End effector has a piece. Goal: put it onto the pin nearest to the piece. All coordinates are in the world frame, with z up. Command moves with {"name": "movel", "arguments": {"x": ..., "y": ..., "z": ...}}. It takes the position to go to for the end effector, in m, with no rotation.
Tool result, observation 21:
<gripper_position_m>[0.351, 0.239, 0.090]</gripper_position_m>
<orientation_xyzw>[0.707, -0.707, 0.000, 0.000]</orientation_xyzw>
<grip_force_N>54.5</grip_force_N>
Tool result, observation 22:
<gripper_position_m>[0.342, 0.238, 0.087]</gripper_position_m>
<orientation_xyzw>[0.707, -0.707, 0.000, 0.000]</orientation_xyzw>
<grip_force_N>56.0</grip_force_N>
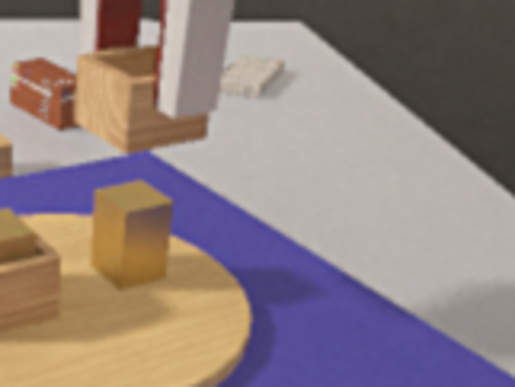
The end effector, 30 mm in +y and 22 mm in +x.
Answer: {"name": "movel", "arguments": {"x": 0.364, "y": 0.268, "z": 0.087}}
